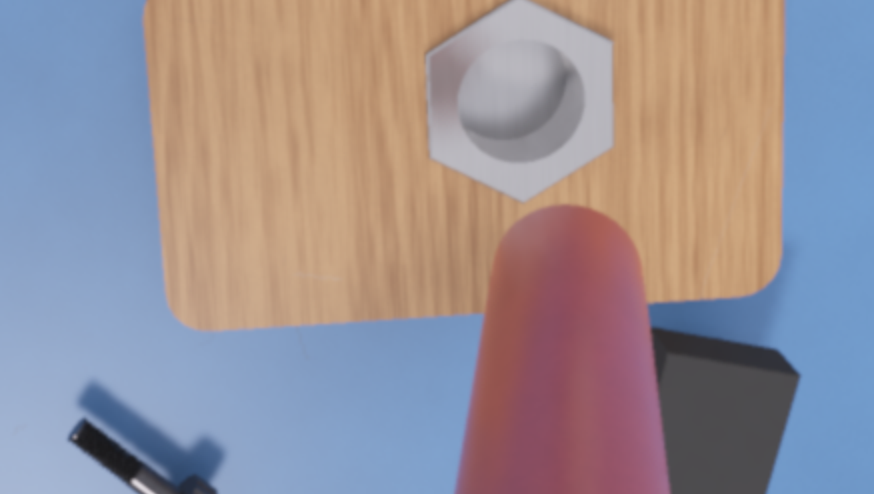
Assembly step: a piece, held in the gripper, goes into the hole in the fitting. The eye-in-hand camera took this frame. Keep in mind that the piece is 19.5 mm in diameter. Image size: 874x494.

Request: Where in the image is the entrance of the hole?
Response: [521, 101]

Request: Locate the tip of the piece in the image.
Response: [566, 275]

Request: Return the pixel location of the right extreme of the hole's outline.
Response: [585, 101]

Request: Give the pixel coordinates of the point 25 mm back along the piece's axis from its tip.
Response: [565, 343]

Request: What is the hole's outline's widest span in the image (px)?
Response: 129

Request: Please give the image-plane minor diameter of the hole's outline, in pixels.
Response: 121

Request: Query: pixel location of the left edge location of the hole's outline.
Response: [457, 101]

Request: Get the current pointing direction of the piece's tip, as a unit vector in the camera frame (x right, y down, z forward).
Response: [0.21, -0.22, 0.95]

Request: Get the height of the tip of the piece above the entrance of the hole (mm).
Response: 58.8

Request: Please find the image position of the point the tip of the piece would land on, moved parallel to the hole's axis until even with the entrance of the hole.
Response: [492, 156]

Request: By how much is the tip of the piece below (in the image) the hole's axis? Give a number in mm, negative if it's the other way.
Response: 9.4

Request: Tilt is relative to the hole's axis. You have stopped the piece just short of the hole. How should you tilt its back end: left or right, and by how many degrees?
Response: Right, 12°

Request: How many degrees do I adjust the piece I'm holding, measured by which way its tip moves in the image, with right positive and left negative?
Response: -12°

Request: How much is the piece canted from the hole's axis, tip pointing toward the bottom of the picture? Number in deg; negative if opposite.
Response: 1

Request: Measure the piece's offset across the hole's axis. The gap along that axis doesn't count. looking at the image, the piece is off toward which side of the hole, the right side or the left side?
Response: the left side

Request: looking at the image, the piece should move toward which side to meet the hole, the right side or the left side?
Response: the right side
